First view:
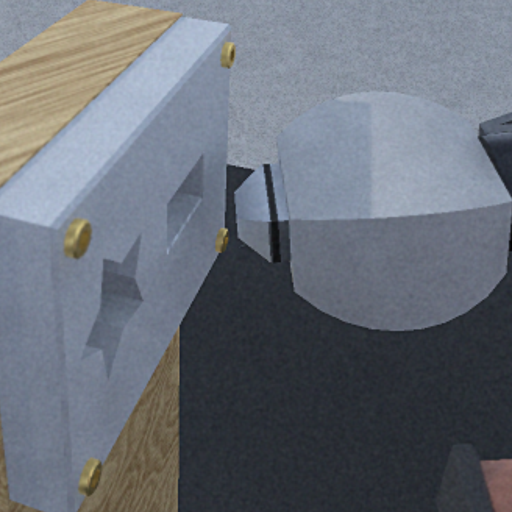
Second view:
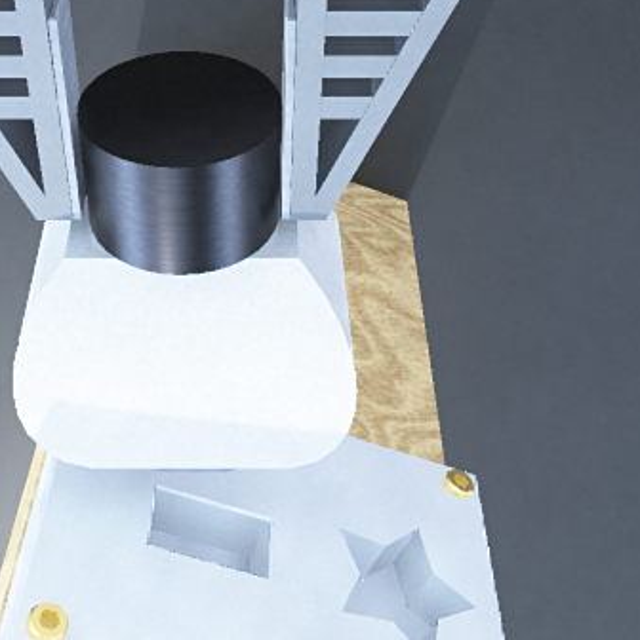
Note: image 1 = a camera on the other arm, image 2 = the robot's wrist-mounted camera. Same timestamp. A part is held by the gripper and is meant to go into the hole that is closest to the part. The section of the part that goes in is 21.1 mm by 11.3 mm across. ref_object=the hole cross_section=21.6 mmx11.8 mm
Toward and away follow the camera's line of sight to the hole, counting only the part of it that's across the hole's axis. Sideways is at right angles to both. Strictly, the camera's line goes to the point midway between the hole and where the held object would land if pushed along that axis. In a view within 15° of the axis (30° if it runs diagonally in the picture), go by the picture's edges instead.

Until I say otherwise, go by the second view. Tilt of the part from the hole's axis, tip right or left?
Right
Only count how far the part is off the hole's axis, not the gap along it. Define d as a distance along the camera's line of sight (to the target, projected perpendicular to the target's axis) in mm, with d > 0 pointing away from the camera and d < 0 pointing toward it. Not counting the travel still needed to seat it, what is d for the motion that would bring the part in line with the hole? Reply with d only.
-3.3
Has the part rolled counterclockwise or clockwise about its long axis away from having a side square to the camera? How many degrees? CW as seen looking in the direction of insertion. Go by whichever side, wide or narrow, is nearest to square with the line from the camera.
Clockwise, 4 deg
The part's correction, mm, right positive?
8.3 mm
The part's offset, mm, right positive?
-8.3 mm
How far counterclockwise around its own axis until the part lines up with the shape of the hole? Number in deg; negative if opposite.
-4
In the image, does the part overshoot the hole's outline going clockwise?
No.
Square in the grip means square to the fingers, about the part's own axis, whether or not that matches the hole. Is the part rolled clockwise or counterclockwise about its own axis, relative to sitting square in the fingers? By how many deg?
0 deg
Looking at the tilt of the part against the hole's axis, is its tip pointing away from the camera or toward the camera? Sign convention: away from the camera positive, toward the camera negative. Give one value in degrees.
13
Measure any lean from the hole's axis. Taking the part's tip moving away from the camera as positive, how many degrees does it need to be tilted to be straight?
-13°
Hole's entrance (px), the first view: (186, 201)
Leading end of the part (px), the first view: (236, 214)
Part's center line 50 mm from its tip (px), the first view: (456, 196)
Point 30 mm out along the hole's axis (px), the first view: (319, 230)
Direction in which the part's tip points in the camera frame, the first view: [-1.00, 0.09, 0.02]
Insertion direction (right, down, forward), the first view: [-0.94, -0.15, 0.29]
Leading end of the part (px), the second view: (195, 459)
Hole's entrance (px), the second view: (212, 531)
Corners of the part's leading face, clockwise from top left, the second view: (168, 446), (224, 446), (224, 472), (166, 472)
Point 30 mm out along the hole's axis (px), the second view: (276, 416)
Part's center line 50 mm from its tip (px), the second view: (186, 245)
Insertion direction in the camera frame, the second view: [-0.35, 0.78, 0.51]
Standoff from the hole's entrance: 9.6 mm
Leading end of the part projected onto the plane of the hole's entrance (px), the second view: (177, 493)
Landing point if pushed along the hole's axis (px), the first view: (196, 205)
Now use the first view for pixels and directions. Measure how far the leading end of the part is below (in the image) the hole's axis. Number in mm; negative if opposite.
0.5
